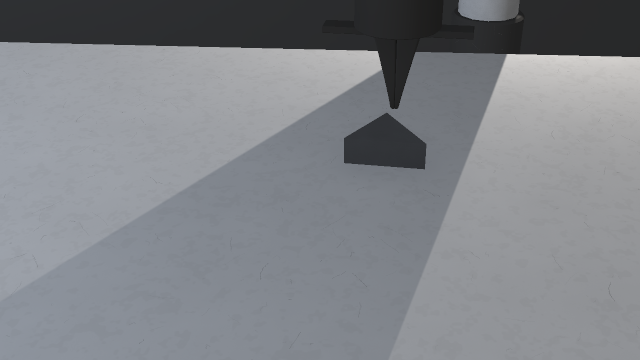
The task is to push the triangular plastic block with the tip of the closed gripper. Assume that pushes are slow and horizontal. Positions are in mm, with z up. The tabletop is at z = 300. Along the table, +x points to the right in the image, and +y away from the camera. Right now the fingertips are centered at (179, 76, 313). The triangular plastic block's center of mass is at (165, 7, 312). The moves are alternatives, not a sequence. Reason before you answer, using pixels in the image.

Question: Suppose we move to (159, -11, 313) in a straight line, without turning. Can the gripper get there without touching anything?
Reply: Path of the gripper's tip: (394, 107) to (379, 151)
Height above the table: 13 mm to 13 mm
After 31 mm, a finger hits the triangular plastic block at (386, 112).
Answer: No.

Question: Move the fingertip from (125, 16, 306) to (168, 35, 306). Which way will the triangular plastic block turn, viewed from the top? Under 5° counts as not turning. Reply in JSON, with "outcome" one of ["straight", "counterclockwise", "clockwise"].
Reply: Center of mass: (385, 143)
Path: (338, 144) to (386, 134)
Looking along the push, its line passes 25 mm left of the center of mass.
Pushing on the left turns it clockwise.
Answer: {"outcome": "clockwise"}

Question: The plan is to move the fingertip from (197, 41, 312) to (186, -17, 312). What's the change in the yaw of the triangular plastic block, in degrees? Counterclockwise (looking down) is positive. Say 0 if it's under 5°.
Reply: Center of mass: (385, 143)
Path: (418, 125) to (413, 155)
Looking along the push, its line passes 25 mm left of the center of mass.
Pushing on the left turns it clockwise.
Answer: -21
